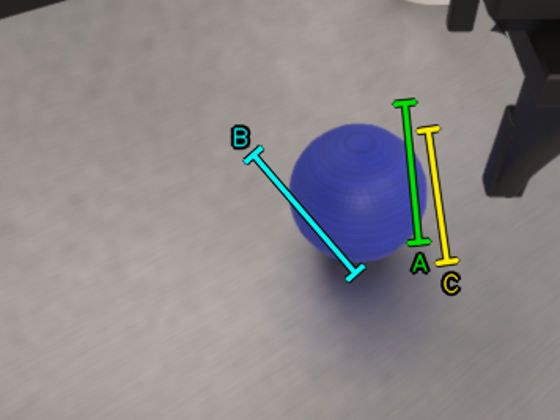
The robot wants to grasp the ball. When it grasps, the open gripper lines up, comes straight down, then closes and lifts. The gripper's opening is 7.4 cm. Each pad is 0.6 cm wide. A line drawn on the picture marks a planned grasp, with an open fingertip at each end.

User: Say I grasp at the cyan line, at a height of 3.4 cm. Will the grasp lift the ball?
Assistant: No
